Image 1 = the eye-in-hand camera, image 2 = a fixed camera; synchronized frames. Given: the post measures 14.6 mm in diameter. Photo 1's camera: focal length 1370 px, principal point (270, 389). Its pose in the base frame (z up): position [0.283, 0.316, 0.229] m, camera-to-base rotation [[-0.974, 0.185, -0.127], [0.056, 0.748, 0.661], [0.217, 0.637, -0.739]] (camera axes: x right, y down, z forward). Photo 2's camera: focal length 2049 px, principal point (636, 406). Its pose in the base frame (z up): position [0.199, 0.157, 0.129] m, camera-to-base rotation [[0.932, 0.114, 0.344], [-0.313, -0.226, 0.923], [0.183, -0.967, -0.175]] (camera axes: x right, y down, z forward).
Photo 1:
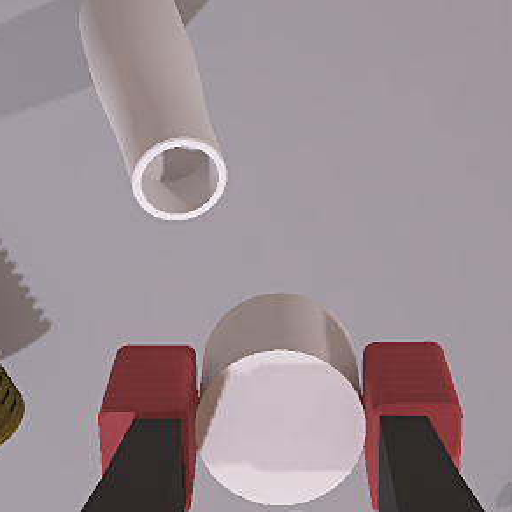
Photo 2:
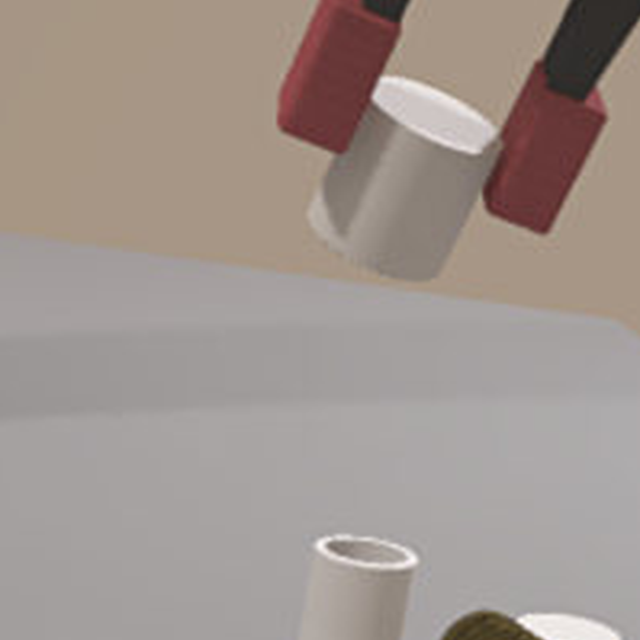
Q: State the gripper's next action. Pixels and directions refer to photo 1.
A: Swing the held component's back end 7° to the right and 21° further from the camera, pivoting on its leading end. Move the held component 0.49 cm to the left and 0.35 cm nearer to the camera. Then guide it straight on.
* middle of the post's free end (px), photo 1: (180, 180)
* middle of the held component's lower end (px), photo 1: (279, 364)
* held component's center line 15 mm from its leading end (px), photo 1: (280, 410)
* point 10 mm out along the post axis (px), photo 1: (191, 216)
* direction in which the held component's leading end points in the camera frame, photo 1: [0.00, -0.39, 0.92]
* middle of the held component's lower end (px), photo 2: (374, 242)
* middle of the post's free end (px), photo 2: (366, 551)
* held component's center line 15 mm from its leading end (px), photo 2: (419, 149)
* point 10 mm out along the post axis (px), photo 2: (378, 483)
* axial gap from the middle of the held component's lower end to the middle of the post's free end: 4.31 cm
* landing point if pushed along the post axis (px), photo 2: (325, 542)
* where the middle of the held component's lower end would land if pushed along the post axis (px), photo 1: (216, 188)

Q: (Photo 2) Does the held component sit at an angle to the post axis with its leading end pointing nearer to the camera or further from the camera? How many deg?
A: 16° further

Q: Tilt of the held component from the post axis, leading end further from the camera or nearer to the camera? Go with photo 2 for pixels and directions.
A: further

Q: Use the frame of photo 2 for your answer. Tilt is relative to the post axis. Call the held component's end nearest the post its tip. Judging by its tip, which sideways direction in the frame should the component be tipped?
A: Right
